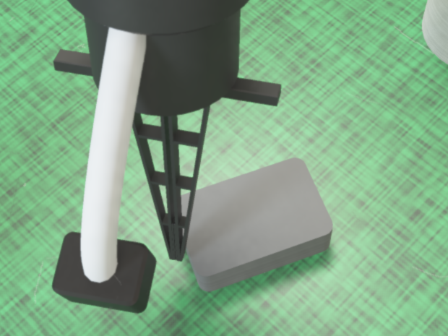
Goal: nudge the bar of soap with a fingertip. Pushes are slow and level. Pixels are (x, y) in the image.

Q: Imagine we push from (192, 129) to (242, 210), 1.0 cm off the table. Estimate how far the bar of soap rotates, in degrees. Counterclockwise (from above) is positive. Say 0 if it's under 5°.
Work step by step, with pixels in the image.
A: In the image, it goes mostly down.
The center of mass is at (252, 223).
The push's line passes through the center of mass.
Pushing down, through the center of mass, slides it with almost no turn.
Answer: 0
